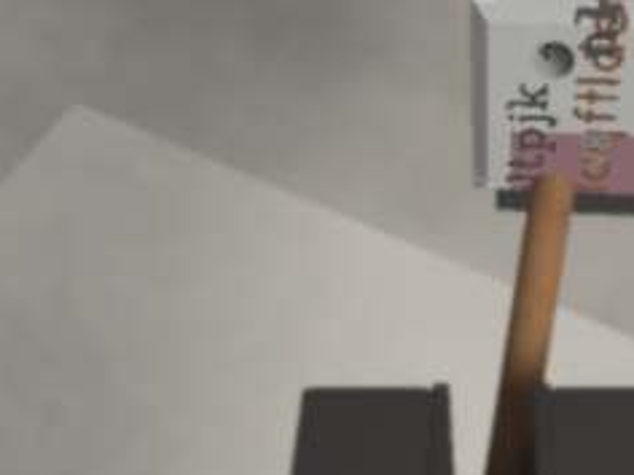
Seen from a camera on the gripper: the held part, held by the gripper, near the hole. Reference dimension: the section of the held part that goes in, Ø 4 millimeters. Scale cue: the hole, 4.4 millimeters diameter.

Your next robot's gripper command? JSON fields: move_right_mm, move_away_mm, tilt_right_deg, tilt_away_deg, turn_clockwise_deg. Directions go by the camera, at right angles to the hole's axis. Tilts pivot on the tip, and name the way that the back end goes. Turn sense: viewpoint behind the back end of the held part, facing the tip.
{"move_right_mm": -0.5, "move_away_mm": -1.1, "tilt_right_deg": 6, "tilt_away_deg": -29, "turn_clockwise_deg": 0}
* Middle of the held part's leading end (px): (553, 182)
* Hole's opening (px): (553, 60)
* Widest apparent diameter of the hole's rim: 43 px
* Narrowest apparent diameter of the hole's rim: 37 px
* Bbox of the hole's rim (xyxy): [532, 41, 575, 78]
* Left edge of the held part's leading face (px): (531, 179)
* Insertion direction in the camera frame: [0.07, -0.79, 0.61]
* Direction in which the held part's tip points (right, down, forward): [0.16, -0.98, 0.14]
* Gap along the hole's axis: 17.0 mm
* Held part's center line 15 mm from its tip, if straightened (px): (548, 306)
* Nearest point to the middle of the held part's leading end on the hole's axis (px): (548, 173)
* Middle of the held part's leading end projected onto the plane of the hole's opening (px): (558, 70)
